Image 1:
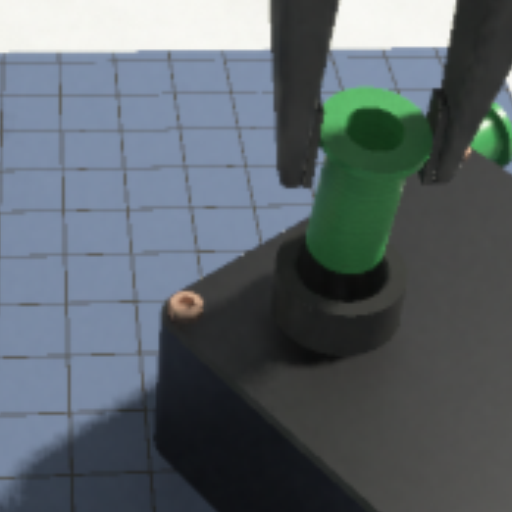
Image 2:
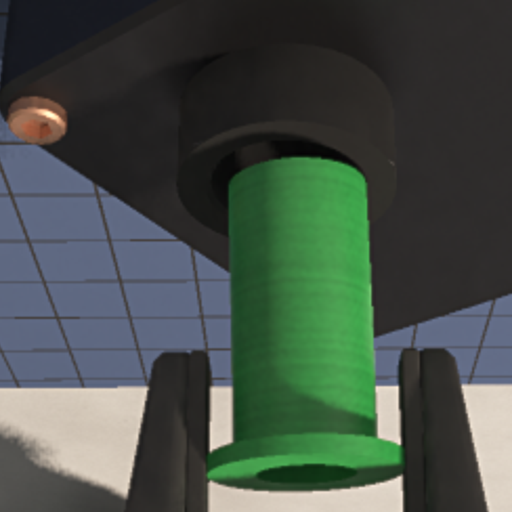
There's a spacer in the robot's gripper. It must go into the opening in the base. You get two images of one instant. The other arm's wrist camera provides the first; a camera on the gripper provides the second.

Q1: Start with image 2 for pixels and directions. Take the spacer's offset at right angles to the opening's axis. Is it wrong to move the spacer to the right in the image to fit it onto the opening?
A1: Yes
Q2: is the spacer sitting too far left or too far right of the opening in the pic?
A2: too far right
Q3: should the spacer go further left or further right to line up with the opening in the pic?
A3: further left
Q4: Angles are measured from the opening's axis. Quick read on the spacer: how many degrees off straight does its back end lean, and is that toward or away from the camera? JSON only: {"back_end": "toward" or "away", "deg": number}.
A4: {"back_end": "away", "deg": 10}
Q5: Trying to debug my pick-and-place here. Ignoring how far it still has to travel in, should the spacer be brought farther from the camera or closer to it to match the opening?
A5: Farther
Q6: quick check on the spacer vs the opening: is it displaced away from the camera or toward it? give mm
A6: toward the camera, 4.3 mm
